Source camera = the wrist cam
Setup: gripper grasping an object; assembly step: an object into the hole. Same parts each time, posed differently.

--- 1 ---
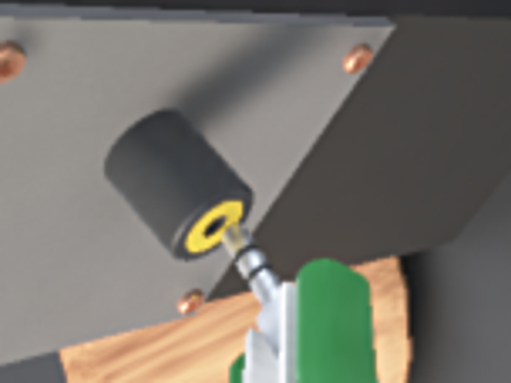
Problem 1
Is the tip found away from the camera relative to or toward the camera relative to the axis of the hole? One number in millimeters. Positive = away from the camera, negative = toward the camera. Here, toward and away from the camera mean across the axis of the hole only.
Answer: 3.5

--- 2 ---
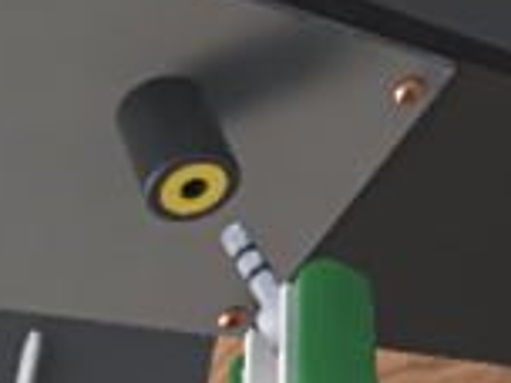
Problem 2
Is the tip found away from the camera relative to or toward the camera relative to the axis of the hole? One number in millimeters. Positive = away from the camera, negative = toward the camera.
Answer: 2.7

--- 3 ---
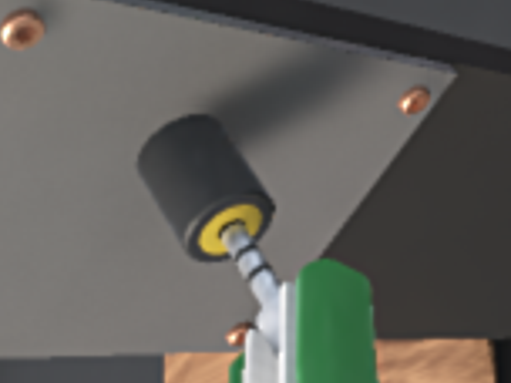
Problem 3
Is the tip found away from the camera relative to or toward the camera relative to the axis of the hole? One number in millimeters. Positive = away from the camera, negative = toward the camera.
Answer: 0.0
